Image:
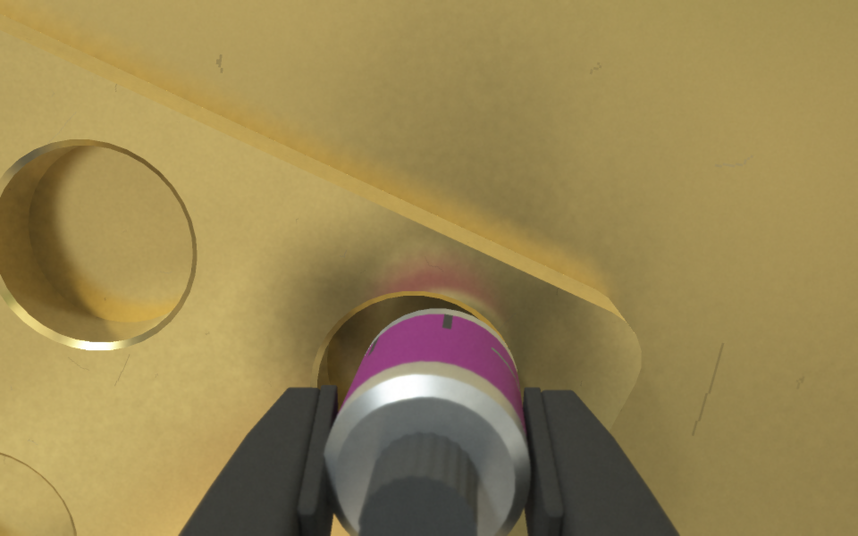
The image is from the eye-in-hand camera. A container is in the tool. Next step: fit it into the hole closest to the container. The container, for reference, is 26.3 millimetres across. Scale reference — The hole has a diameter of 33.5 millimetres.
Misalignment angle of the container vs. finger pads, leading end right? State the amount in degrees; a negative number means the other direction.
4
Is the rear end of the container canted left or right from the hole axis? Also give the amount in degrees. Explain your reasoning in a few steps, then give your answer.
Leading end at (439, 381)
30 mm back along its center line: (428, 457)
If it were straight, that would be at (437, 462)
The difference has a component of 9.5 px left
At about 7.58 px/mm, that's 9.5 / 7.58 = 1.3 mm
Its rear end leans asin(1.3 / 30) = 2° that way, so its leading end points right
Answer: Left, 2°
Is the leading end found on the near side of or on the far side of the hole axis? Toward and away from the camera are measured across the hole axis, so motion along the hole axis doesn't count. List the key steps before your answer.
Leading end at (439, 381), hole at (414, 391)
Gap along the axis ≈ 2.0 mm
Pushed straight in, it lands at (439, 377)
Its miss has a component of 16.1 px to the near side
Scale that way ≈ 5.55 px/mm
Offset = 16.1 / 5.55 = 2.9 mm
Answer: Near side
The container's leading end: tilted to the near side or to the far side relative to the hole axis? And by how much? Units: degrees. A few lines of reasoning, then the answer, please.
Leading end at (439, 381)
30 mm back along its center line: (428, 457)
If it were straight, that would be at (437, 462)
The difference has a component of 4.0 px to the near side
At about 7.0 px/mm, that's 4.0 / 7.0 = 0.6 mm
Its rear end leans asin(0.6 / 30) = 1° that way, so its leading end points to the far side
Answer: Far side, 1°
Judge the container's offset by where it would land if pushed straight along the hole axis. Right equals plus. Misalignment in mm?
4.1 mm
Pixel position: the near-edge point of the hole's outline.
(419, 297)
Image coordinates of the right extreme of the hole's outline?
(512, 398)
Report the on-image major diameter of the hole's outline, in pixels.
196 px
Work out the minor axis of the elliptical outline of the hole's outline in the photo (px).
183 px
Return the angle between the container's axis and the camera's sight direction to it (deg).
20°
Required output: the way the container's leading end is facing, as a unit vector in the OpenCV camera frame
[0.06, -0.20, 0.98]
